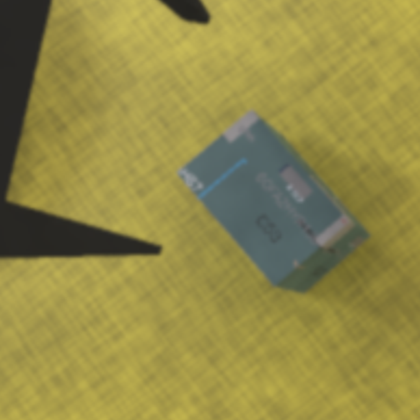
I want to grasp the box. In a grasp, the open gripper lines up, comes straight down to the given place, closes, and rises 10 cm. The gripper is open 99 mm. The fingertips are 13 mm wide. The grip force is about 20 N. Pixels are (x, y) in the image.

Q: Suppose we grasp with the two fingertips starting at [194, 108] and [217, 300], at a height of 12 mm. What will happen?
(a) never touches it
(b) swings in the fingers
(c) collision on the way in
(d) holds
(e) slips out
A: e
